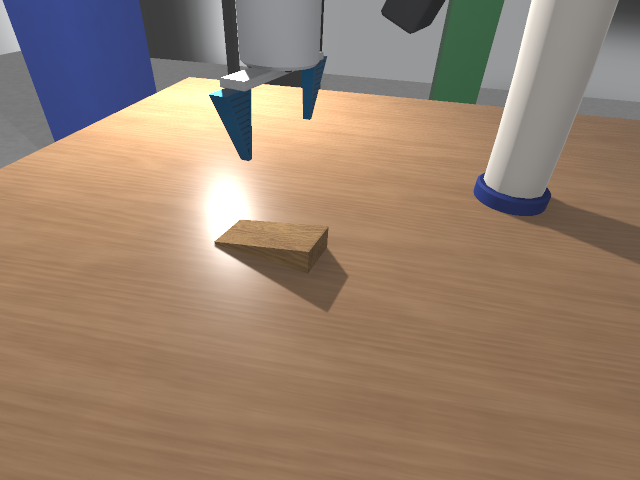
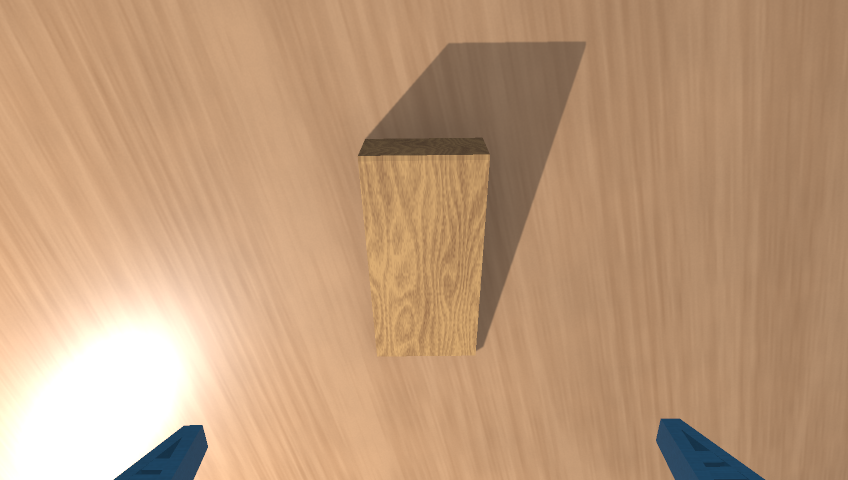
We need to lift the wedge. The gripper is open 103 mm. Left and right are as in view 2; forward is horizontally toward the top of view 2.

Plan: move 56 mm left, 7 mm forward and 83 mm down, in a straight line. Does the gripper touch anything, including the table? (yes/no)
no

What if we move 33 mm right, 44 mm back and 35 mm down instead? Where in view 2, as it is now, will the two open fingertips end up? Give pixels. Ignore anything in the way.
(372, 456) and (691, 451)

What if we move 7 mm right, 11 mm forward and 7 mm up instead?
(219, 421) and (715, 414)

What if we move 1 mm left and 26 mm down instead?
(236, 364) and (613, 358)

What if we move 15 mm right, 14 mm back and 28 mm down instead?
(302, 399) and (662, 394)
